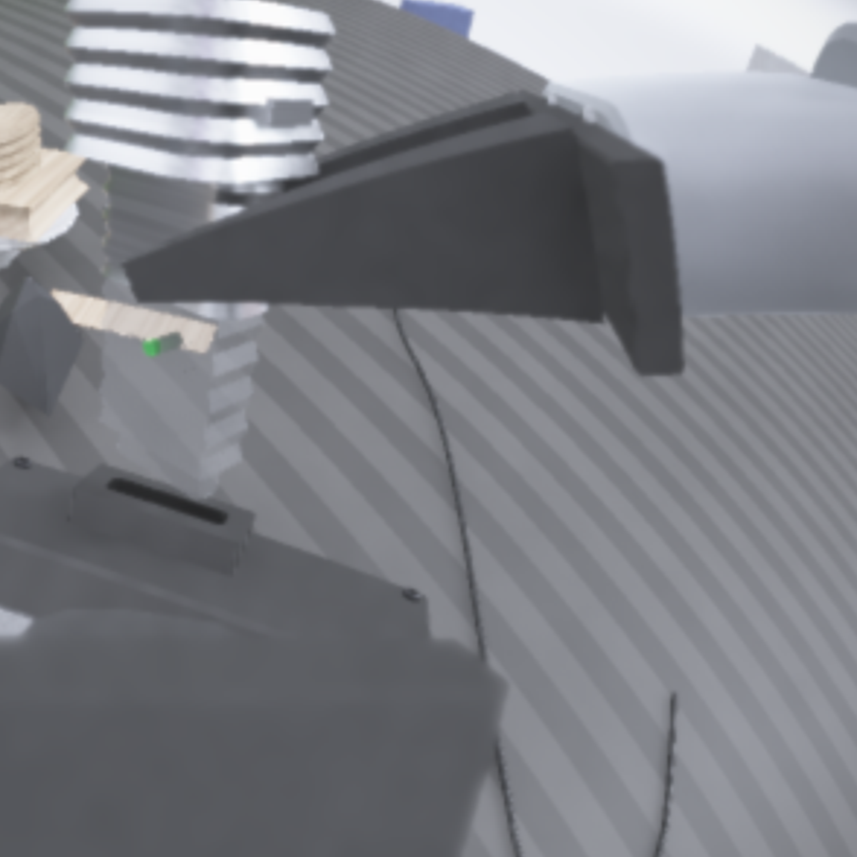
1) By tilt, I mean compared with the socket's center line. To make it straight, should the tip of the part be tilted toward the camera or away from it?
The tip should be tilted 14° toward the camera.

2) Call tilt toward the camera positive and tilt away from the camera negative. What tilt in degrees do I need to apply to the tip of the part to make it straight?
+14°

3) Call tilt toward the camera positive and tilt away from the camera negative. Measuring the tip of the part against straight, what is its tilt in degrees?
-14°

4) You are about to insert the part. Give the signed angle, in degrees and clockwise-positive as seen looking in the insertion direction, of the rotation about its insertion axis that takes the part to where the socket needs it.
-27°

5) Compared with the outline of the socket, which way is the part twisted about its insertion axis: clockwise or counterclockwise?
It's twisted clockwise.

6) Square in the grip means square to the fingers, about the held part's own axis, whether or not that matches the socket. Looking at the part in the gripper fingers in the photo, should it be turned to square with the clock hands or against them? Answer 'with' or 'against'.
against

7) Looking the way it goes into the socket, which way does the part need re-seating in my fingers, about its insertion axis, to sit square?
Counterclockwise

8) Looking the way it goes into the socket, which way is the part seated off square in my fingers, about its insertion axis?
Clockwise

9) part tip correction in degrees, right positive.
-6

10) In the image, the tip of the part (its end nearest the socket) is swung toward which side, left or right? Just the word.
right

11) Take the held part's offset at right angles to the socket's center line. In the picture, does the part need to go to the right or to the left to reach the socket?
It needs to go to the right.

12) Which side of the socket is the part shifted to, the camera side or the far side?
The camera side, 5.9 mm.

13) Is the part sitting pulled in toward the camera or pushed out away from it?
Pulled in toward the camera, 5.9 mm.
